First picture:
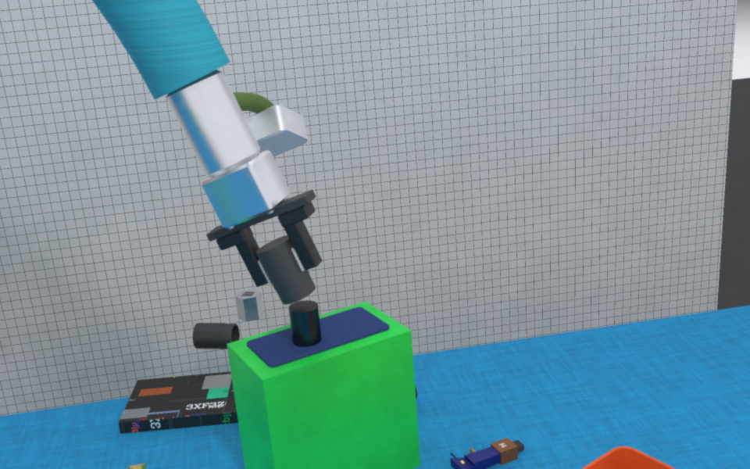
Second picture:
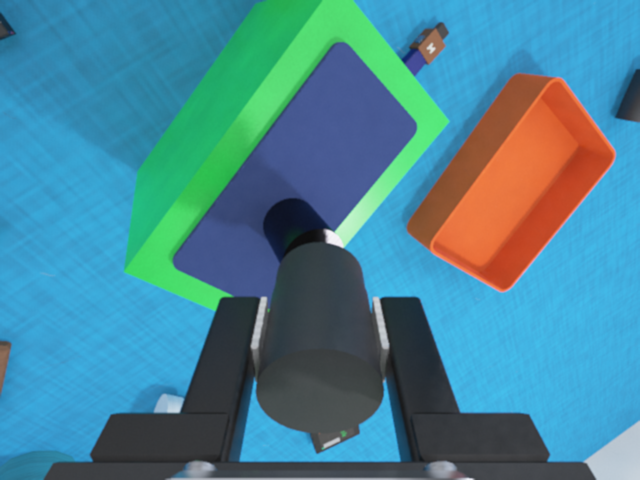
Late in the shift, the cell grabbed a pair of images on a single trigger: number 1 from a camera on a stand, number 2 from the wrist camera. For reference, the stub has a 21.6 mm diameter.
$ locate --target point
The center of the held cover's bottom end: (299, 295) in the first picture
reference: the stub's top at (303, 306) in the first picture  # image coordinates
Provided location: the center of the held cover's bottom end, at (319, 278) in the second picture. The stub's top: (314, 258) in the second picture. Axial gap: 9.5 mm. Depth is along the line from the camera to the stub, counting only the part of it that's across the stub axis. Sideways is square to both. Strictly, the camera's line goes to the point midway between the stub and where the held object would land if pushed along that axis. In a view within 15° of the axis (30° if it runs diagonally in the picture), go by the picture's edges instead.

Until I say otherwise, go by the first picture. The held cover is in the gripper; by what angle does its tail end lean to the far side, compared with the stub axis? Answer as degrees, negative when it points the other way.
7
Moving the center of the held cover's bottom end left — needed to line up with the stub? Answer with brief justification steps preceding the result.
Leading end at (299, 295), stub at (303, 306)
Gap along the axis ≈ 9.5 mm
Pushed straight on, it lands at (300, 307)
Its miss has a component of 2.8 px left
Scale that way ≈ 1.38 px/mm
Offset = 2.8 / 1.38 = 2.0 mm
=> No
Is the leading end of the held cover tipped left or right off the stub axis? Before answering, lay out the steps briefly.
Leading end at (299, 295)
30 mm back along its center line: (280, 259)
If it were straight, that would be at (294, 256)
The difference has a component of 14.0 px left
At about 1.41 px/mm, that's 14.0 / 1.41 = 9.9 mm
Its tail end leans asin(9.9 / 30) = 19° that way, so its leading end points right
=> Right
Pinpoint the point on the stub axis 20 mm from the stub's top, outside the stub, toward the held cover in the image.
(300, 281)
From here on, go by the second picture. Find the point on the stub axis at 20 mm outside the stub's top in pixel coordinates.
(337, 292)
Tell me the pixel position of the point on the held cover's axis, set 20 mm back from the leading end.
(319, 323)
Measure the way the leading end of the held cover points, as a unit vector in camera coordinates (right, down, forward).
[0.00, -0.51, 0.86]
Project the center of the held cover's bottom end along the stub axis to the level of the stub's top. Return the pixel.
(309, 263)
